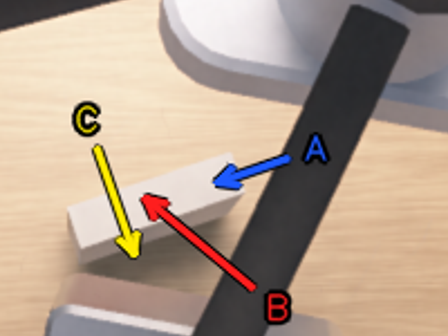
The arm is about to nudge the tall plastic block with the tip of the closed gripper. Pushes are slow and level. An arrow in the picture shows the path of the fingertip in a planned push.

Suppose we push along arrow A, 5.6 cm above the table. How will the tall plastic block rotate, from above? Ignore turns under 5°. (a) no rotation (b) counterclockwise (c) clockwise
a
